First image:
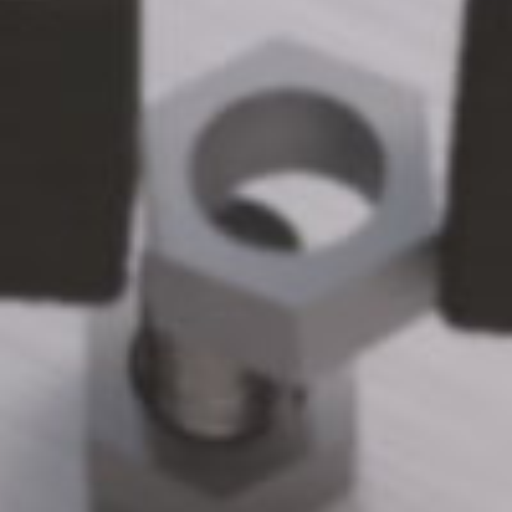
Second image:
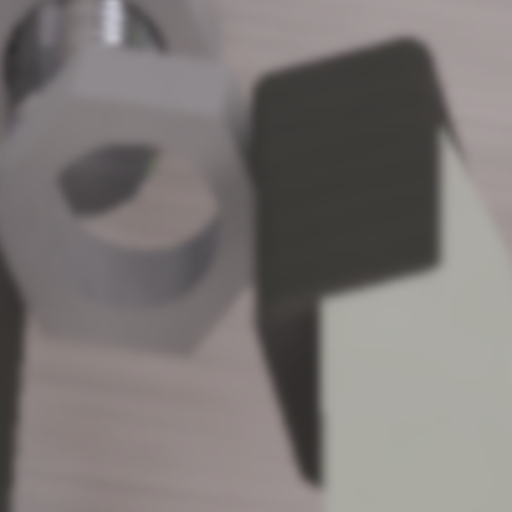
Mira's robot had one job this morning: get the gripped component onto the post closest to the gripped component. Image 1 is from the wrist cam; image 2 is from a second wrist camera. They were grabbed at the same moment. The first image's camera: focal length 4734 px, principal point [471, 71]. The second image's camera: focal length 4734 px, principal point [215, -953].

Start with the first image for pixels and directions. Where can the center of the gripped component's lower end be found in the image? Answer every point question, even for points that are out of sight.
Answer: [291, 255]

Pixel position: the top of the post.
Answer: [222, 262]

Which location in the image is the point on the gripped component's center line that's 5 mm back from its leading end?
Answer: [287, 170]

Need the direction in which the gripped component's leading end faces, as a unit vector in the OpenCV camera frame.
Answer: [0.00, 0.59, 0.81]

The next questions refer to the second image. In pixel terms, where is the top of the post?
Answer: [81, 153]

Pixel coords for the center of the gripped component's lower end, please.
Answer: [142, 167]

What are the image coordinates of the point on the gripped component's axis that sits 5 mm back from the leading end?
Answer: [131, 225]

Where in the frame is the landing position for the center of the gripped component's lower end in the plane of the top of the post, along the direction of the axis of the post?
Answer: [143, 148]

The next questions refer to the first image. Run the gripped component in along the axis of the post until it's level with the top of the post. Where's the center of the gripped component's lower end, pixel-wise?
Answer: [290, 278]

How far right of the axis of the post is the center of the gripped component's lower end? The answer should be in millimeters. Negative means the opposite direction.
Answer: 2.3

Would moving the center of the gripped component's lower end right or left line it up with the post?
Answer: Left

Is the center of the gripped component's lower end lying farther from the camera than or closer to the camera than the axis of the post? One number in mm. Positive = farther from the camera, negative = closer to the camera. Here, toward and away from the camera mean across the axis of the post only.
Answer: -0.5

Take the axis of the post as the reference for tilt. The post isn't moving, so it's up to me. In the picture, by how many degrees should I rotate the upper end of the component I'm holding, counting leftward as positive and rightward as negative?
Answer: -3°

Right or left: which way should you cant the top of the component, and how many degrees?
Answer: Right, 3 degrees

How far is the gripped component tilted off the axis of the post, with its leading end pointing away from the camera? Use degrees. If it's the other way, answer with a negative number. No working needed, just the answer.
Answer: -5

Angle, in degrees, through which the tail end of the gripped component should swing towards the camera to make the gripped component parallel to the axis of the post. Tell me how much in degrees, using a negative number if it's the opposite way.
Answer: 5

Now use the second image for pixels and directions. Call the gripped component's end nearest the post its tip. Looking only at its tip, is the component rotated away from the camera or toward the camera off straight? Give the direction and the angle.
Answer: Away from the camera, 3°

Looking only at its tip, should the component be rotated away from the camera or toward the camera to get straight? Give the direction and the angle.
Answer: Toward the camera, 3°

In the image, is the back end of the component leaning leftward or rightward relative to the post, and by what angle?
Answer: Leftward, 4°
